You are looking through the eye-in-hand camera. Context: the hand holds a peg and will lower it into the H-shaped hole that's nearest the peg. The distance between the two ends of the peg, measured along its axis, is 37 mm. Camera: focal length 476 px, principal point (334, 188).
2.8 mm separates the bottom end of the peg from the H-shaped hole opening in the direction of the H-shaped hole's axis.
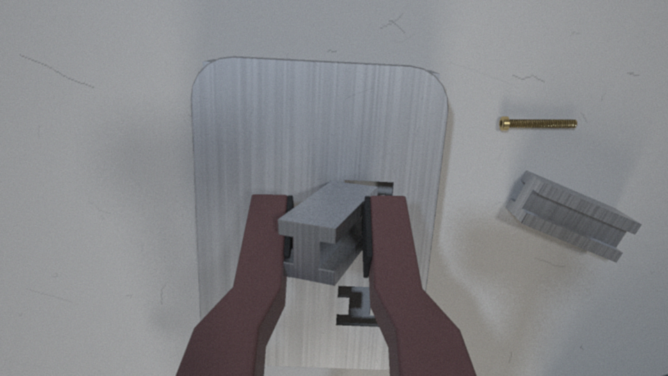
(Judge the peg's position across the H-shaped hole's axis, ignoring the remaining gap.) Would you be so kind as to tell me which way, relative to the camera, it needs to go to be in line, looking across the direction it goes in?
Away from the camera
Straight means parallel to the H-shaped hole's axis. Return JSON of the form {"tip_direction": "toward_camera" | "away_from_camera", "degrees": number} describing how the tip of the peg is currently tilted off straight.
{"tip_direction": "away_from_camera", "degrees": 5.2}
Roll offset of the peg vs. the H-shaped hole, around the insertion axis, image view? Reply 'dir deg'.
ccw 2.1
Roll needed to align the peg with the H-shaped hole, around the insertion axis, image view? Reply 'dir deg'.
cw 2.1
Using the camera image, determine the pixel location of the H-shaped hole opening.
(367, 204)
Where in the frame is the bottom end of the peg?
(353, 206)
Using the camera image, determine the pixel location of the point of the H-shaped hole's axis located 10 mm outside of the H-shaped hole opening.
(369, 215)
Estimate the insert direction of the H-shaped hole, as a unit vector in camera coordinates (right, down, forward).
[-0.01, -0.31, 0.95]
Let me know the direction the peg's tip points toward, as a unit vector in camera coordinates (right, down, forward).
[0.35, -0.27, 0.90]
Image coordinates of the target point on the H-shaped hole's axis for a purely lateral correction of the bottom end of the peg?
(368, 207)
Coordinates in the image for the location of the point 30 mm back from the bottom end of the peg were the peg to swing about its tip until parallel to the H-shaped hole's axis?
(359, 248)
